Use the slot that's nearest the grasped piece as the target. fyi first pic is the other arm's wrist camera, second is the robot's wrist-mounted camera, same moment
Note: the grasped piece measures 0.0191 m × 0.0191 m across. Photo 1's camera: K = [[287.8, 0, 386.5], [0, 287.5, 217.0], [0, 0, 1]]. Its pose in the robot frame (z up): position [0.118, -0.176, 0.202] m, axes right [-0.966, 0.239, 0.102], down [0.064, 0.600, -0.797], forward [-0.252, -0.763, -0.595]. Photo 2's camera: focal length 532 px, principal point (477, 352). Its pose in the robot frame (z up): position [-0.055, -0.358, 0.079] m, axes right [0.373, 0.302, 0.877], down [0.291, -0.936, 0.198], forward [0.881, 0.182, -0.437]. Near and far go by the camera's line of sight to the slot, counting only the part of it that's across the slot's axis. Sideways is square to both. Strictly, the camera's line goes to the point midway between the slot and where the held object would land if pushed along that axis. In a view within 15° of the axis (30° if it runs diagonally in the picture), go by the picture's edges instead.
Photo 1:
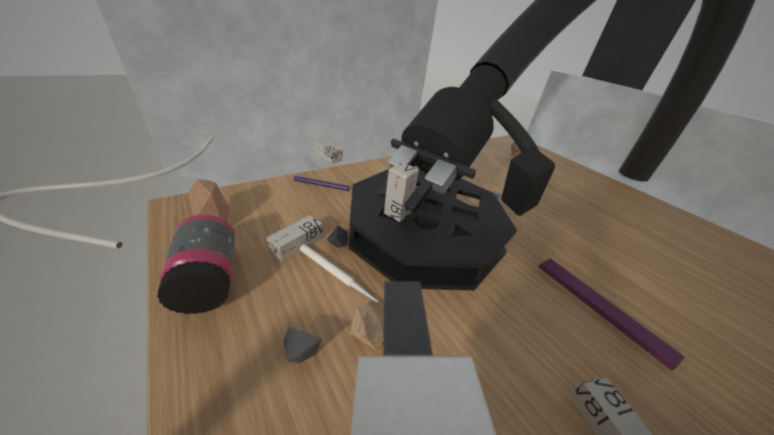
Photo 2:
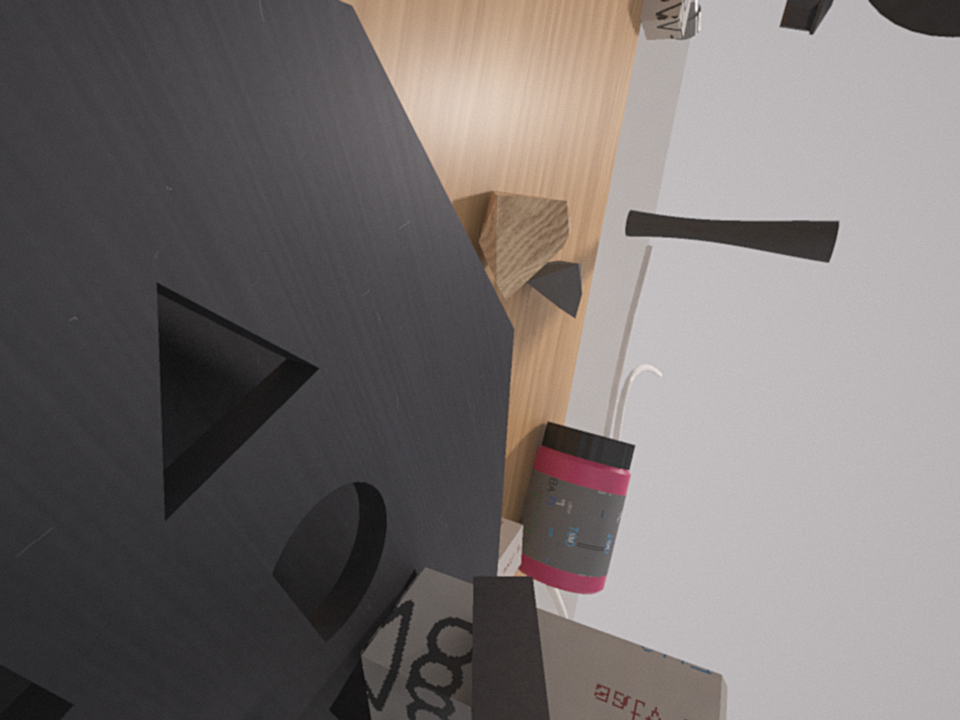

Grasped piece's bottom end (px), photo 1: (397, 213)
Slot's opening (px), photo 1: (393, 212)
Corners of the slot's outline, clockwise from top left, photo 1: (386, 203), (408, 209), (401, 222), (378, 215)
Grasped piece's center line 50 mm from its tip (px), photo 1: (403, 170)
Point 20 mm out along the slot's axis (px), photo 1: (396, 195)
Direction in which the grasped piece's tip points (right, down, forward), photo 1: [-0.09, 0.76, 0.65]
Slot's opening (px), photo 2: (393, 661)
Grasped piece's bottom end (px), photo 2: (396, 645)
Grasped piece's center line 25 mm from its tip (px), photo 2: (532, 705)
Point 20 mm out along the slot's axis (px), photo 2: (493, 717)
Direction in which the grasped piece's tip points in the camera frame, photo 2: [-0.90, -0.15, 0.40]
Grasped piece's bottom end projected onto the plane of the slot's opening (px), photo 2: (392, 643)
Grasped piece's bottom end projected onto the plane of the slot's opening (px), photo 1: (397, 214)
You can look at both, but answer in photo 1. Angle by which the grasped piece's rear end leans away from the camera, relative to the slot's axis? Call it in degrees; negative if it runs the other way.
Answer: -4
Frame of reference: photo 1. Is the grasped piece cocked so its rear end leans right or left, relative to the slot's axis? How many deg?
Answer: 0°
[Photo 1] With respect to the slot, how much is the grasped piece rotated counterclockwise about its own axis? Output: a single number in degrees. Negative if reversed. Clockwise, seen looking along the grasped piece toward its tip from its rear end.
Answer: -17
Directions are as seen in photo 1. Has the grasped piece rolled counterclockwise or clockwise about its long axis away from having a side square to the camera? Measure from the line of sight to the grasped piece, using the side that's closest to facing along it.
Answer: Clockwise
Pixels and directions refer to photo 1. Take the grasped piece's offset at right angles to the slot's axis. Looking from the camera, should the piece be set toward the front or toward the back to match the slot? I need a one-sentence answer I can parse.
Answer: It should be set toward the back.
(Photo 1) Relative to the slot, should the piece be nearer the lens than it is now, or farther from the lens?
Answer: Farther
